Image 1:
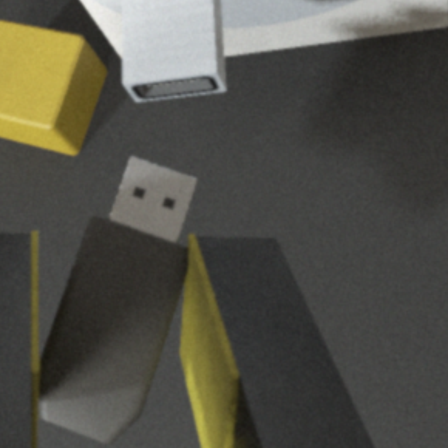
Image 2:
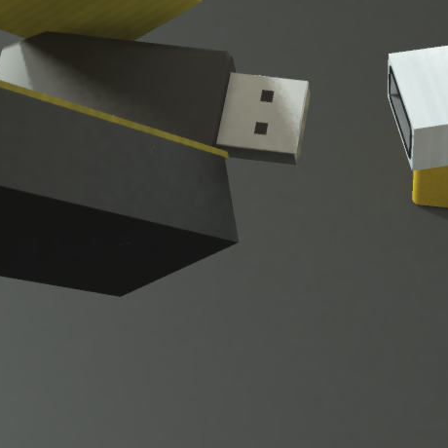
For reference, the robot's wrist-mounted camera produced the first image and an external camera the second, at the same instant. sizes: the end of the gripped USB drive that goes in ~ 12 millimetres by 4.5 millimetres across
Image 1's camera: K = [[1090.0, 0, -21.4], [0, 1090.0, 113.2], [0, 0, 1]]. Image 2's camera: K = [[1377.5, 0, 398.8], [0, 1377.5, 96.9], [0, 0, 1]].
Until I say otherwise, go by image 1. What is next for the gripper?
Swing the gripped USB drive's tail end 20 deg right and 4 deg closer to the camera, pivoting on its tip. Twist it 21 deg counterclockwise, as seen from its tail end. Shift the gripped USB drive 3 mm right and 3 mm closer to the camera. Then guide it straight in.
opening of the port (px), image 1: [174, 87]
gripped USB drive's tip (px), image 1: [163, 169]
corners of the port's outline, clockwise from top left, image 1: [136, 87], [207, 78], [213, 88], [143, 97]
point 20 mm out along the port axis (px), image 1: [179, 197]
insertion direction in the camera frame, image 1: [0.03, -0.93, 0.36]
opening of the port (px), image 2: [400, 111]
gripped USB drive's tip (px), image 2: [303, 123]
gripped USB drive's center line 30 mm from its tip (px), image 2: [105, 100]
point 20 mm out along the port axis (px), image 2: [265, 131]
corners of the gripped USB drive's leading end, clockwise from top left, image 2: [308, 80], [310, 93], [298, 166], [295, 153]
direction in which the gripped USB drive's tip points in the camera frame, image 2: [0.99, 0.11, -0.06]
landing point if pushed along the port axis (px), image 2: [394, 109]
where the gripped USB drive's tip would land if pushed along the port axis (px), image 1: [160, 95]

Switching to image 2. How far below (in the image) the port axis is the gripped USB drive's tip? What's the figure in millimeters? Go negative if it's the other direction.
0

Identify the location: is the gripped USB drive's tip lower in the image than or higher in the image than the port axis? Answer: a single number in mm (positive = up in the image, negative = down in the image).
0
